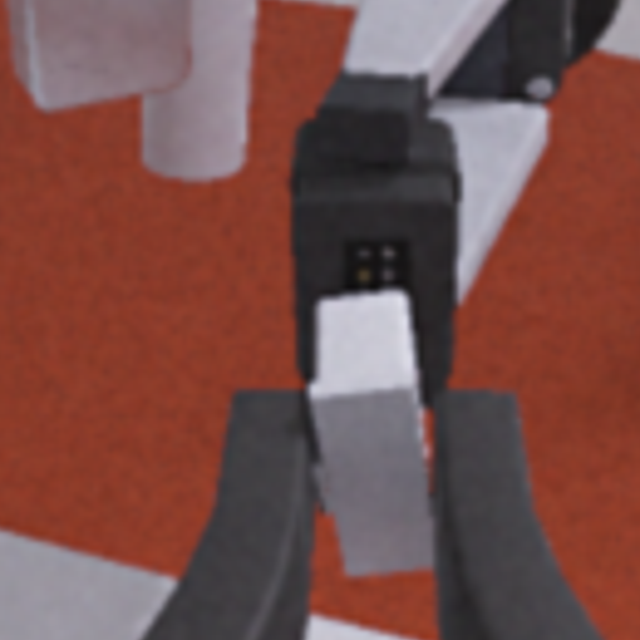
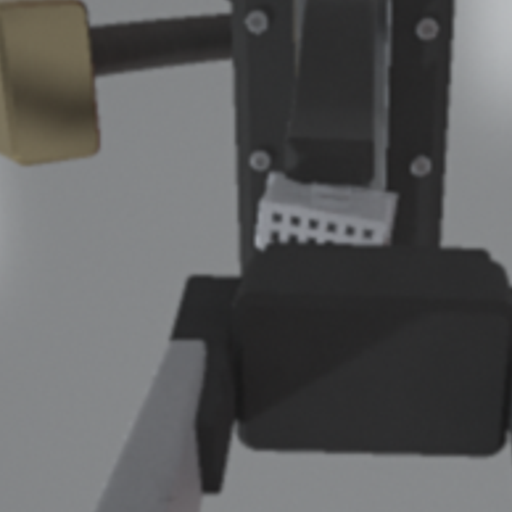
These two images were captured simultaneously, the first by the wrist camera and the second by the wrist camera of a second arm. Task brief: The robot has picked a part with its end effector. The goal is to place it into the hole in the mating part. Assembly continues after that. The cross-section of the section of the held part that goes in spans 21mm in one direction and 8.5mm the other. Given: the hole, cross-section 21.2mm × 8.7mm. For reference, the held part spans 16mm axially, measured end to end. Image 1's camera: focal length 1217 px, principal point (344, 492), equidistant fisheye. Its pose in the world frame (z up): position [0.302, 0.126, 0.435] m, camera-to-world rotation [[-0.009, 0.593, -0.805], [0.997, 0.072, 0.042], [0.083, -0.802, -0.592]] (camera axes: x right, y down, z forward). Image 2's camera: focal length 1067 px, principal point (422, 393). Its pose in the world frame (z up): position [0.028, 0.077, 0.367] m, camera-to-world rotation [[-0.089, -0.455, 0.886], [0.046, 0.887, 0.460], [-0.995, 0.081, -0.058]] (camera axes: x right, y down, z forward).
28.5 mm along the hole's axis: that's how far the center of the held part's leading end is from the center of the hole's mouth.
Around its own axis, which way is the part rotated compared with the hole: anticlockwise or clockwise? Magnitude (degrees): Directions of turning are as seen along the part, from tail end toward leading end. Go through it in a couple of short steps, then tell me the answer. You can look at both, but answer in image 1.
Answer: Across its leading end, its midline runs from (332, 385) to (415, 376)
Matched to the hole, that would run from (331, 381) to (415, 380)
So it's rolled about 7° anticlockwise
Answer: 7° anticlockwise
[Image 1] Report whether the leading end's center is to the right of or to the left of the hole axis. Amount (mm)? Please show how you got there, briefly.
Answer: Leading end at (373, 380), hole at (375, 312)
Gap along the axis ≈ 28.5 mm
Pushed straight in, it lands at (372, 246)
Its miss has a component of 2.5 px to the left
Scale that way ≈ 8.16 px/mm
Offset = 2.5 / 8.16 = 0.3 mm
Answer: 0.3 mm left
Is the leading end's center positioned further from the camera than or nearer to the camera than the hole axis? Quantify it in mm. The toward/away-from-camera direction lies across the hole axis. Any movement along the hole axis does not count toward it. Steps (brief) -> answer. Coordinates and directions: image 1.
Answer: Image 1: leading end at (373, 380), hole at (375, 312)
Image 2: leading end at (321, 234), hole at (376, 306)
Let g be the gap along the axis, d the offset away from image 1's camera, and s the offset to the right in image 1
s ≈ -0.3 mm
In image 1 it looks 6.9 mm out along the axis: 0.52 g + 0.85 d = 6.9
In image 2 it looks -9.4 mm across the axis (right is positive): 1.0 d - 0.01 s = -9.4
Solving: g = 28.6 mm, d = -9.4 mm
Answer: 9.4 mm nearer
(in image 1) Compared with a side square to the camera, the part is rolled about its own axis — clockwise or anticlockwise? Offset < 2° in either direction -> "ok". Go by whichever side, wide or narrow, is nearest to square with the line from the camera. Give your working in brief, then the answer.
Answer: Across its leading end, its midline runs from (332, 385) to (415, 376)
Square to the camera, that would run from (331, 382) to (415, 379)
So it's rolled about 5° anticlockwise
Answer: Anticlockwise
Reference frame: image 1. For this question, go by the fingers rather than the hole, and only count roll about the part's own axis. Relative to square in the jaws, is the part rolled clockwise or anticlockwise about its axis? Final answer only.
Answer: Anticlockwise
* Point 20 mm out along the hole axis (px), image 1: (377, 406)
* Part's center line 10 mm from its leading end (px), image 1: (376, 445)
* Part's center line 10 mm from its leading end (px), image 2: (327, 217)
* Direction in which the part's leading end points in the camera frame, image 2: [-0.02, 0.44, -0.90]
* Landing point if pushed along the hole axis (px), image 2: (309, 301)
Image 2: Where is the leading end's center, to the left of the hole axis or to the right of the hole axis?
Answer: Left
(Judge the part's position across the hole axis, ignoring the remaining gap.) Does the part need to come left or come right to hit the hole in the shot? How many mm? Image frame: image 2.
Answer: Right, 9.4 mm
